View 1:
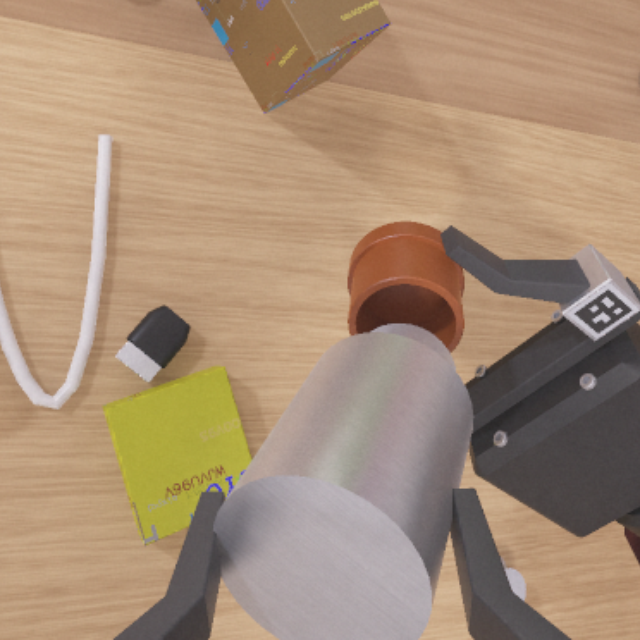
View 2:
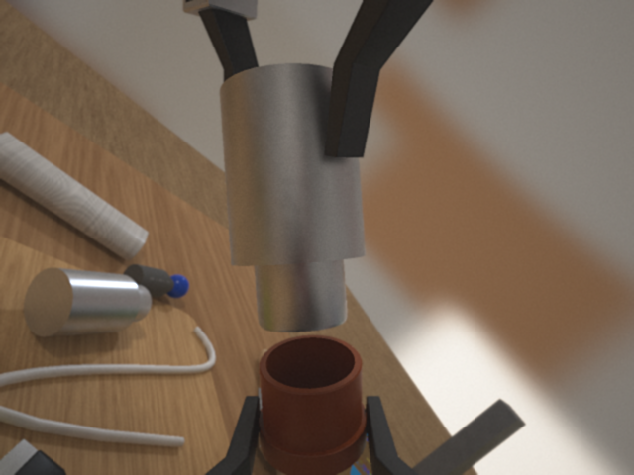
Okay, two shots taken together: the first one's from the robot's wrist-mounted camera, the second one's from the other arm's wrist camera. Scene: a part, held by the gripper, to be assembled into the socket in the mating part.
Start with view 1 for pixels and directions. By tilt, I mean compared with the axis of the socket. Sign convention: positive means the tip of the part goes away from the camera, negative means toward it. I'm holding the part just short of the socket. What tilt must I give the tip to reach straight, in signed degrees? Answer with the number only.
-10

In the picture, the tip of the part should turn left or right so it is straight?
left

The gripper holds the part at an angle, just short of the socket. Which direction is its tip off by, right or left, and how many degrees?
Right, 13 degrees

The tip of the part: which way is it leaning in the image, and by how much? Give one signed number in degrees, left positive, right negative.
-13°

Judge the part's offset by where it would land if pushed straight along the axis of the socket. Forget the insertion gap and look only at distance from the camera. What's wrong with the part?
Too far from the camera.
